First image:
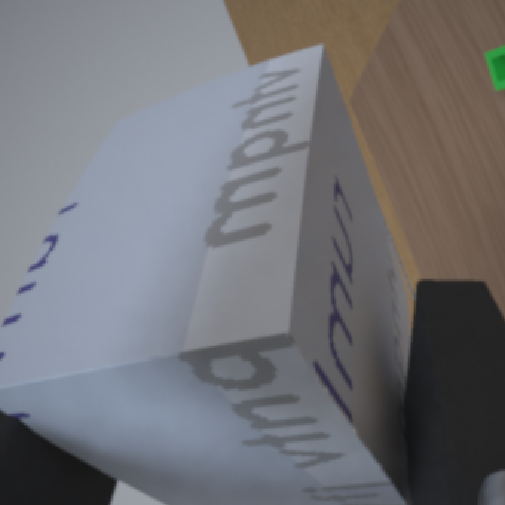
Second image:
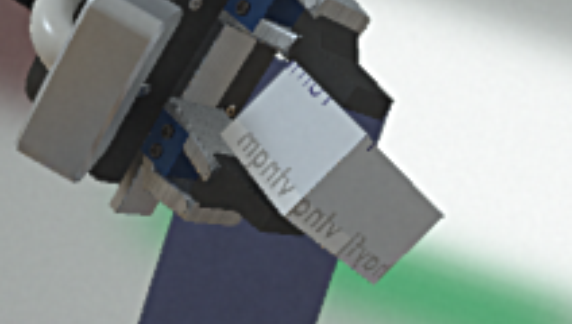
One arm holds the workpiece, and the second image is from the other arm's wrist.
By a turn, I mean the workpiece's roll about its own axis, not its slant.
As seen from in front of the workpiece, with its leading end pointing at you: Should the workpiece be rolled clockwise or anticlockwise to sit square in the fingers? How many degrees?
Anticlockwise, 16.1 degrees
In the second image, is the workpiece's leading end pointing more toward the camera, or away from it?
Toward
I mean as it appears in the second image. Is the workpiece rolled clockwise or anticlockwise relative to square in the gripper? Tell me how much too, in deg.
Clockwise, 16.1 degrees
